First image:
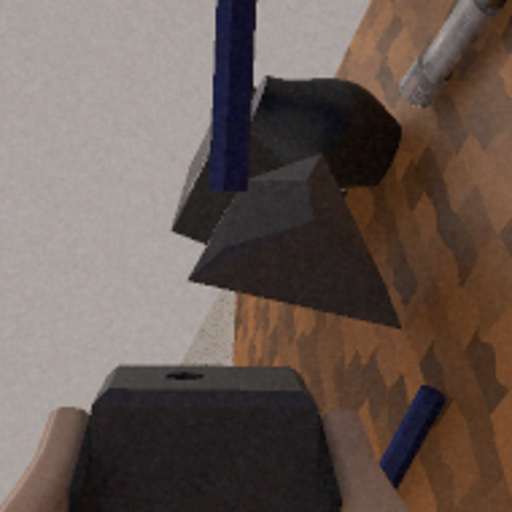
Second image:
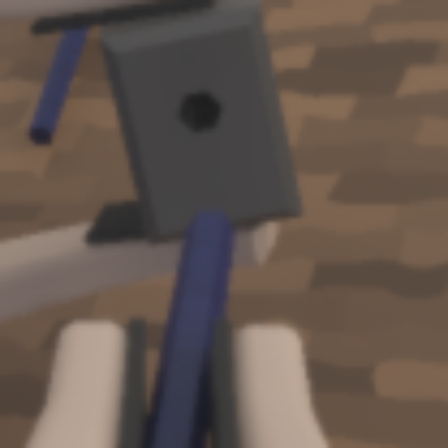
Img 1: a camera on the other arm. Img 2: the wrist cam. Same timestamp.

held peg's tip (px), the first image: [228, 189]
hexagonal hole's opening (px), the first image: [184, 376]
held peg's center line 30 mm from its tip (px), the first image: [236, 12]
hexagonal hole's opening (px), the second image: [200, 112]
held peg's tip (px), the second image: [210, 230]
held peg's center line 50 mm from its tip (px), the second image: [178, 424]
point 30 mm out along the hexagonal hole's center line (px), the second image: [201, 175]
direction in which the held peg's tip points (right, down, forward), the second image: [0.12, -0.32, 0.94]
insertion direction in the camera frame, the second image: [0.04, -0.27, 0.96]
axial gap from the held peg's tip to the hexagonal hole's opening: 33 mm
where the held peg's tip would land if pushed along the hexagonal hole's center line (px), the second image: [208, 155]
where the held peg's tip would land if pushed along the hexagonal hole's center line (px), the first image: [227, 377]
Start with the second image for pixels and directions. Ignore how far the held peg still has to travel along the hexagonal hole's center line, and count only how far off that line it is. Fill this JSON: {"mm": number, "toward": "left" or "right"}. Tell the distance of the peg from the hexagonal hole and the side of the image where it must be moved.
{"mm": 1, "toward": "left"}
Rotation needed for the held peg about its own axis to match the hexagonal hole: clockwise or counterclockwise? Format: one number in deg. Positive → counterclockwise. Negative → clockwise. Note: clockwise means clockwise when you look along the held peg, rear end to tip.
14.3
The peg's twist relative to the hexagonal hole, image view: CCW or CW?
CW
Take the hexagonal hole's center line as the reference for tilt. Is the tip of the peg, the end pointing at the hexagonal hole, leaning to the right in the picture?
Yes
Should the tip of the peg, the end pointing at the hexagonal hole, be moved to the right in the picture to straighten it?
No
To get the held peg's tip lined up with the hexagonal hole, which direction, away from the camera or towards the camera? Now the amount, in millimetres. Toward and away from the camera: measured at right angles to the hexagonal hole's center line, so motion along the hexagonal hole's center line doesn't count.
towards, 7 mm
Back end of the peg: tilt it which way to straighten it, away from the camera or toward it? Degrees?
Toward the camera, 2.9°
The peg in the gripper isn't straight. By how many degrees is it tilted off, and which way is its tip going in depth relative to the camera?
2.9°, tip toward the camera
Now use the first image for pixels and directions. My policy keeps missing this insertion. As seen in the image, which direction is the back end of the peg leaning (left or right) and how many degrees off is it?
Right, 2.0 degrees
